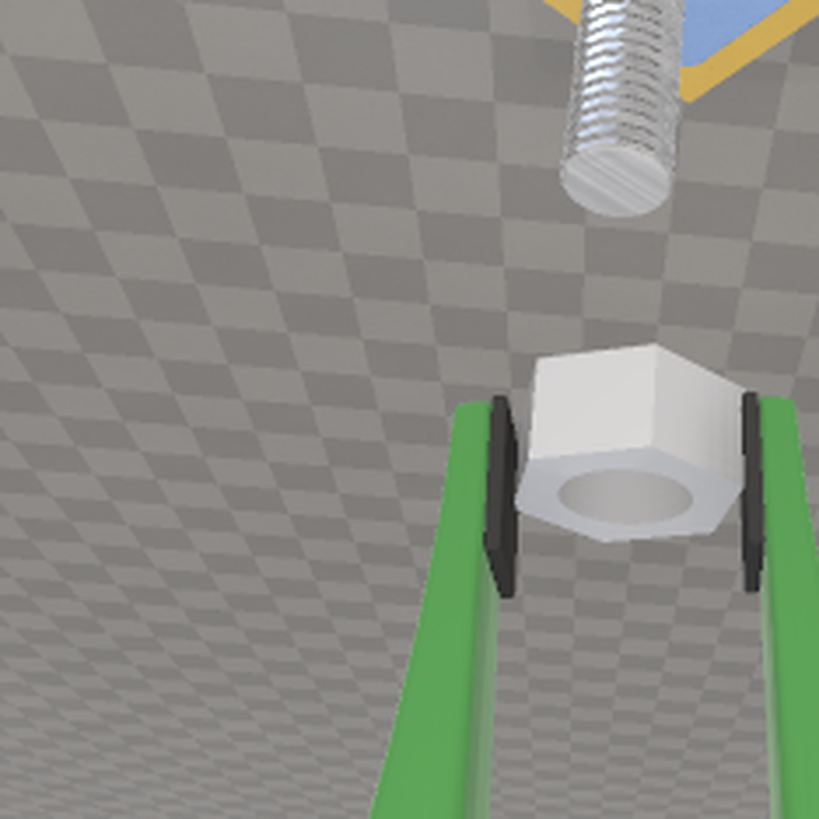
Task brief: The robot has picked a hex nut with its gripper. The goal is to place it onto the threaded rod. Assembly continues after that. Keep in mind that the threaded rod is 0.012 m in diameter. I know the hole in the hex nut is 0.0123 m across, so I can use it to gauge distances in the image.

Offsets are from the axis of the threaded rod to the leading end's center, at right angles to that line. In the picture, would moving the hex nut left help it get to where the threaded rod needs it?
Yes
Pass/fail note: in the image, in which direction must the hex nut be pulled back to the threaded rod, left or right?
Left
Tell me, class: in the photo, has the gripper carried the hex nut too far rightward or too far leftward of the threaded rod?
It has carried it too far rightward.
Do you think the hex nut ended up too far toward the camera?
Yes
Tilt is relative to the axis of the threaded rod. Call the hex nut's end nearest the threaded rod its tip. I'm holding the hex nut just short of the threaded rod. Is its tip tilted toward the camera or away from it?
Toward the camera.
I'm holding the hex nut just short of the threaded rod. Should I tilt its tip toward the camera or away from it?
Away from the camera.
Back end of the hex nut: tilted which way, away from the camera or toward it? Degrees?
Away from the camera, 2°
